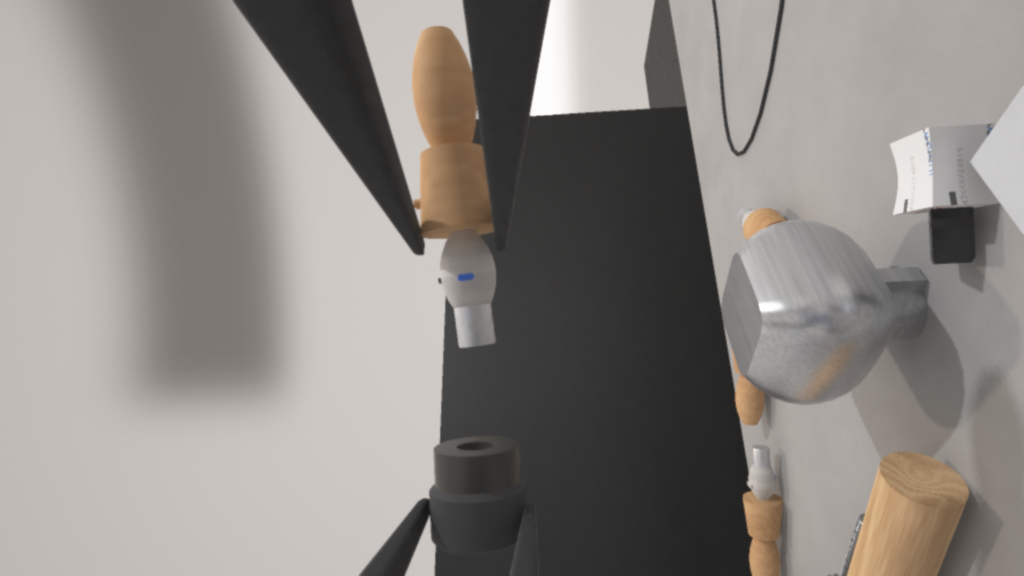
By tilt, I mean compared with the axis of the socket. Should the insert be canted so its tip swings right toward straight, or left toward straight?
Left
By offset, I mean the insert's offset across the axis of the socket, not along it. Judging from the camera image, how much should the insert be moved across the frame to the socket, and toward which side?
1 mm toward the left
